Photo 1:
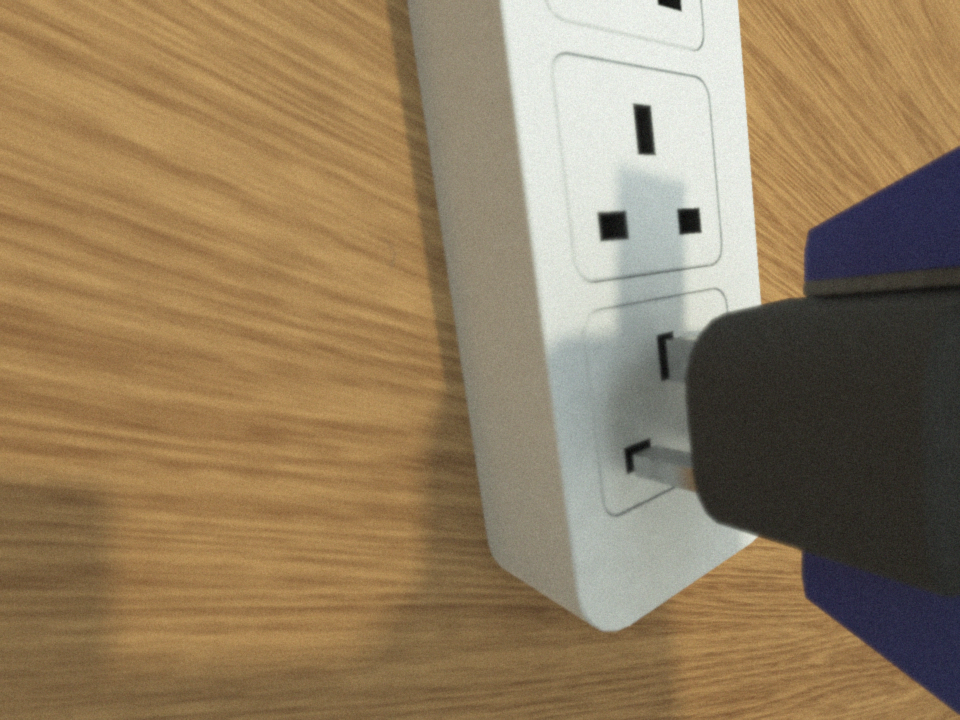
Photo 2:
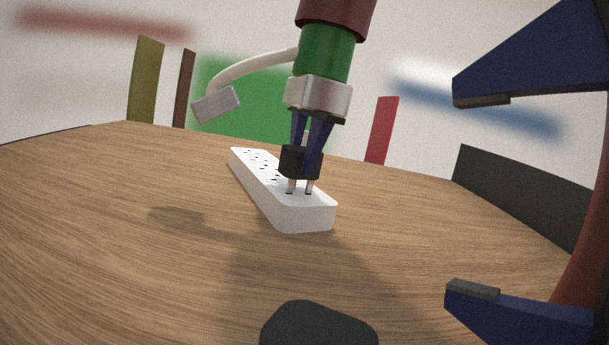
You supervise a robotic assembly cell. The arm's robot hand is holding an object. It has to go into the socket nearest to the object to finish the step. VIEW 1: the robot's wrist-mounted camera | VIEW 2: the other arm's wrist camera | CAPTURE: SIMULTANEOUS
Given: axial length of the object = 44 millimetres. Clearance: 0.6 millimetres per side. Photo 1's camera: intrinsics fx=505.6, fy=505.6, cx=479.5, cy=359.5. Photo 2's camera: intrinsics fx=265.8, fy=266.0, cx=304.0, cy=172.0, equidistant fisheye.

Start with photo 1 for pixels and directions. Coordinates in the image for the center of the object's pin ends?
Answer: (676, 396)
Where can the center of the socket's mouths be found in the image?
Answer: (670, 393)
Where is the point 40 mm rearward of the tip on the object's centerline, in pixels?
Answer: (946, 424)
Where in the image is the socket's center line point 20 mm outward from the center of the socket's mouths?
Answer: (776, 403)
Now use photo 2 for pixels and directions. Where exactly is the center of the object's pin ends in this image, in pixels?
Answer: (295, 189)
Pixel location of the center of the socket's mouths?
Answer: (294, 190)
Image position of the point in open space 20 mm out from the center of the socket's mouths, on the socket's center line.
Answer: (298, 172)
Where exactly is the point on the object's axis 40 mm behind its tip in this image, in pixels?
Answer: (302, 152)
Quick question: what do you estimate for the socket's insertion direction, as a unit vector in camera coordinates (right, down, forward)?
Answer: [-0.19, 0.95, 0.25]
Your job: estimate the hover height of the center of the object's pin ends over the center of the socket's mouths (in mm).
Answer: 1.1 mm
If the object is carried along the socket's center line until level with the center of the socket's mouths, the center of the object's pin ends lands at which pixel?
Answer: (294, 190)
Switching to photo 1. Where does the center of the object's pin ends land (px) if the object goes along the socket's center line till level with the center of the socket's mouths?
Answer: (671, 396)
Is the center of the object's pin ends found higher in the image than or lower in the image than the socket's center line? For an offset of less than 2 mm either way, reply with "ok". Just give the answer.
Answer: ok
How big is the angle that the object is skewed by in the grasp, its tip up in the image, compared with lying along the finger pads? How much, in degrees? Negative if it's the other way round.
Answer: 1
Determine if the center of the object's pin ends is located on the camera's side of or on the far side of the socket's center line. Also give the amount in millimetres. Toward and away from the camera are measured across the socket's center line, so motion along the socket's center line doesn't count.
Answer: Far side, 0.1 mm
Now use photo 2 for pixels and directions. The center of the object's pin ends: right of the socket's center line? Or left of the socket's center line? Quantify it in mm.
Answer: Right, 0.2 mm
